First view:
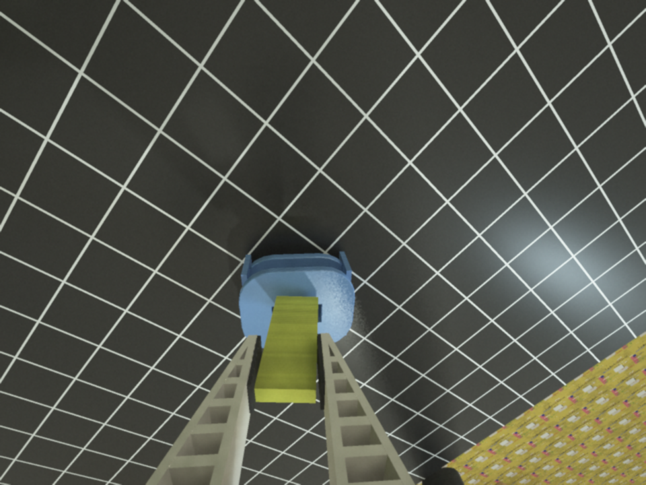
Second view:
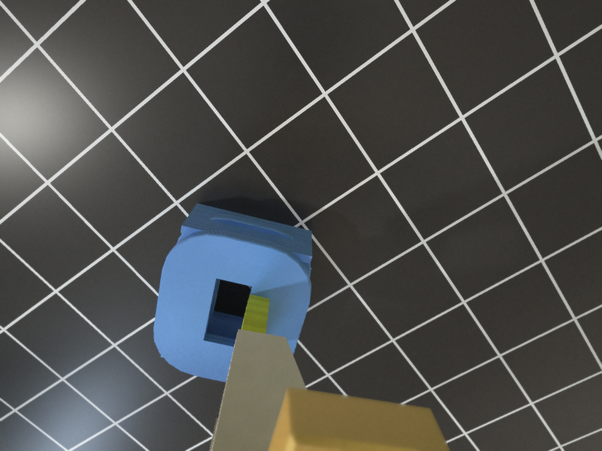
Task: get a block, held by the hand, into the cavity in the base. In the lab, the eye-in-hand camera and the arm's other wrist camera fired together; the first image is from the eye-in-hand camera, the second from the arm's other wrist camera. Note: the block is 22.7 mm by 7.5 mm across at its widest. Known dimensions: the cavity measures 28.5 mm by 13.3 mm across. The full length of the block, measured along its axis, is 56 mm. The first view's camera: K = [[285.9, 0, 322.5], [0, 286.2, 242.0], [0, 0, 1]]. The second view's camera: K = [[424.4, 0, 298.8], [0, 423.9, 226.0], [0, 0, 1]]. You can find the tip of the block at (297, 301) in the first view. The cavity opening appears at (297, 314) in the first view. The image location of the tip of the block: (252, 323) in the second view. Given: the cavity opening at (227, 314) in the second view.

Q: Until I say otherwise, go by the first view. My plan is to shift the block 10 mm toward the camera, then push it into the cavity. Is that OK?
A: No. That move goes the wrong way. Swing the block's tail end 7 degrees right, pivoting on its tip. Move the block 10 mm away from the camera. Then push it straight in.
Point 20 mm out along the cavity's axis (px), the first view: (298, 340)
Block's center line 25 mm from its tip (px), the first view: (293, 334)
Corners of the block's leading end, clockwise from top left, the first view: (276, 295), (318, 296), (318, 307), (277, 306)
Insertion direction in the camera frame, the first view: [-0.12, -0.43, 0.89]
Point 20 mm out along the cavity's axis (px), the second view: (216, 349)
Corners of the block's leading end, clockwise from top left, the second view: (249, 294), (269, 298), (256, 351), (236, 347)
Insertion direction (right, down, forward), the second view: [0.02, -0.40, 0.92]
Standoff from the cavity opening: 2 mm
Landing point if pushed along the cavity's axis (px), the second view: (253, 320)
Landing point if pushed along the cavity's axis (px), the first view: (297, 300)
